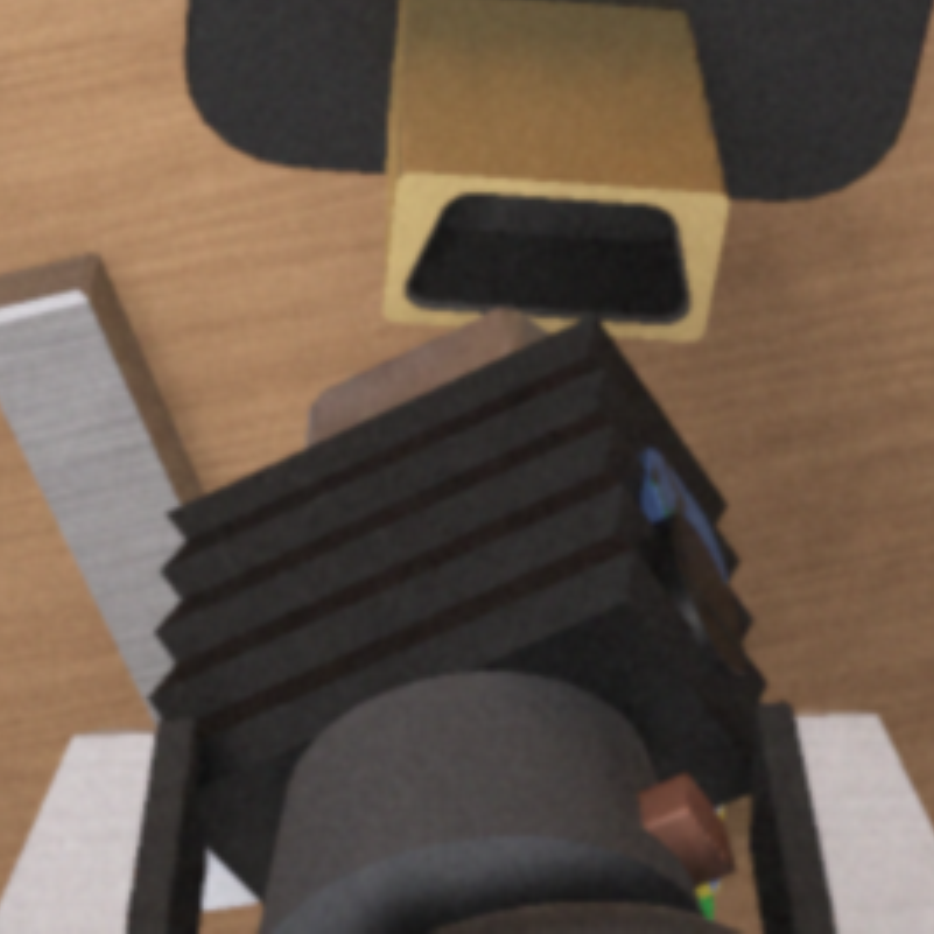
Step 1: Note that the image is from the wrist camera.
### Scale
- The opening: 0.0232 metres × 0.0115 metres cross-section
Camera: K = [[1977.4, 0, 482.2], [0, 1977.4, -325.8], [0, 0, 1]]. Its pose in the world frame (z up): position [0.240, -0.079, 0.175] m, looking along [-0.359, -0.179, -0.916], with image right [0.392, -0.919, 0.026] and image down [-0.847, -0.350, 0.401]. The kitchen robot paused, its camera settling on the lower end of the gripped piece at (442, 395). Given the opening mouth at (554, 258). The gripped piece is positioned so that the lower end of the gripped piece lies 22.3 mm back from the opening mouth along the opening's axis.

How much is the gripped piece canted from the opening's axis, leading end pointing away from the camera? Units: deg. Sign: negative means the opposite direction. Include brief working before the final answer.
Leading end at (442, 395)
30 mm back along its center line: (468, 788)
If it were straight, that would be at (446, 781)
The difference has a component of 9.6 px further from the camera
At about 12.09 px/mm, that's 9.6 / 12.09 = 0.8 mm
Its back end leans asin(0.8 / 30) = 2° that way, so its leading end points nearer to the camera
Answer: -2
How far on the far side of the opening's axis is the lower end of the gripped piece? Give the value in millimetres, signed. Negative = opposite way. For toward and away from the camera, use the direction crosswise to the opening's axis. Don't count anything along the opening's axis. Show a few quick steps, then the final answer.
Leading end at (442, 395), opening at (554, 258)
Gap along the axis ≈ 22.3 mm
Pushed straight in, it lands at (440, 193)
Its miss has a component of 70.9 px nearer to the camera
Scale that way ≈ 9.8 px/mm
Offset = 70.9 / 9.8 = 7.2 mm
Answer: -7.2
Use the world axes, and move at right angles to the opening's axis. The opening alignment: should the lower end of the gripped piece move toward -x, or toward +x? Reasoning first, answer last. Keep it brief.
Move to the right ≈ 9.0 mm, along [0.43, -0.90, 0.00]
Move further from the camera ≈ 7.2 mm, along [-0.90, -0.43, 0.00]
x: 9.0 × 0.43 + 7.2 × -0.9 = -2.6 mm
Answer: -x
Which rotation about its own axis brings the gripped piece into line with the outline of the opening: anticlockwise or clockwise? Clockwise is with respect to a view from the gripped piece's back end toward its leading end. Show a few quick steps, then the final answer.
Across its leading end, its midline runs from (317, 452) to (570, 335)
Matched to the opening, that would run from (297, 390) to (585, 399)
So it's rolled about 35° anticlockwise
Answer: Clockwise
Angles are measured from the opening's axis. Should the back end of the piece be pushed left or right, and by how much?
Left, 2°
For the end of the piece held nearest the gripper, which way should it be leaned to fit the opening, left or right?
left
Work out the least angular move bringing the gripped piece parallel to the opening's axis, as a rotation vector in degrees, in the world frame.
[-3, 0, 0]
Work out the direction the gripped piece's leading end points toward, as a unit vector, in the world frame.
[0.01, 0.05, -1.00]
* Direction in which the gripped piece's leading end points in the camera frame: [-0.07, -0.42, 0.90]
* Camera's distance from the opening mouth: 17.1 cm
